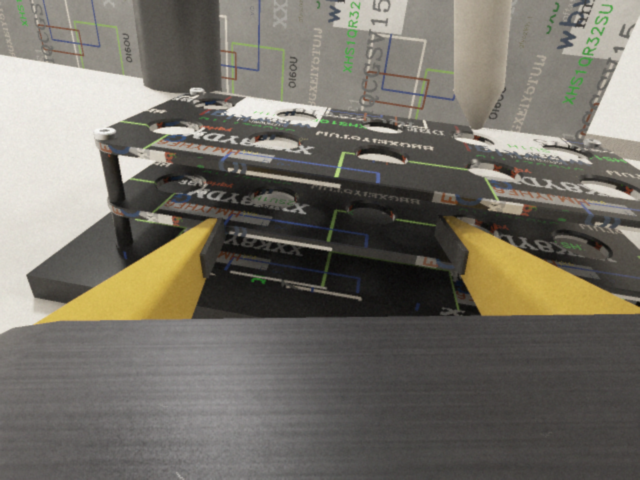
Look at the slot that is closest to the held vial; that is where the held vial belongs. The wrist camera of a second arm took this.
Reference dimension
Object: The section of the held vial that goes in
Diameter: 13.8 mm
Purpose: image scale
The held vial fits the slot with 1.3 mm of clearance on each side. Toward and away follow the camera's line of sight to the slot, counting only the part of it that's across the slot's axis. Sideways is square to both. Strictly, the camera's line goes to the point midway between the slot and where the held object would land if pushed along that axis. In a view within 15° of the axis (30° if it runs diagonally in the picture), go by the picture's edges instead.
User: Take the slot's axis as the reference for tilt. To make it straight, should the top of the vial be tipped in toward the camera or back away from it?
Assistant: It should be tipped 16 degrees back away from the camera.
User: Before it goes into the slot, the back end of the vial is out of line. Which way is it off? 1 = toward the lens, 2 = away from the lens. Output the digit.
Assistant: 1
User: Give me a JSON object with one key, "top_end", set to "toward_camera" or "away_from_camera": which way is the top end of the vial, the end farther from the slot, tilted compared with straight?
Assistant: {"top_end": "toward_camera"}
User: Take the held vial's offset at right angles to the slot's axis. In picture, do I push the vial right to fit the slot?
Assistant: Yes
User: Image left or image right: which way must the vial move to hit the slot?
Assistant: Image right
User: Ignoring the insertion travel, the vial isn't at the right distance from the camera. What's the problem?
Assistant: It's too far from the camera.
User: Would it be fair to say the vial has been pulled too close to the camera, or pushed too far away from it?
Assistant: pushed
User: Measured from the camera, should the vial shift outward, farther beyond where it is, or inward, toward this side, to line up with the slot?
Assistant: Inward
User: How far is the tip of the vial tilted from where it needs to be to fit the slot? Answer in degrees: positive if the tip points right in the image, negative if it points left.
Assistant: +12°
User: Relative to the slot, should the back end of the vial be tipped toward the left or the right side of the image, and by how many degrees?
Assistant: Toward the right side, 12 degrees
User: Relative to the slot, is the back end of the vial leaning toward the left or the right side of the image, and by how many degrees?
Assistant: Toward the left side, 12 degrees
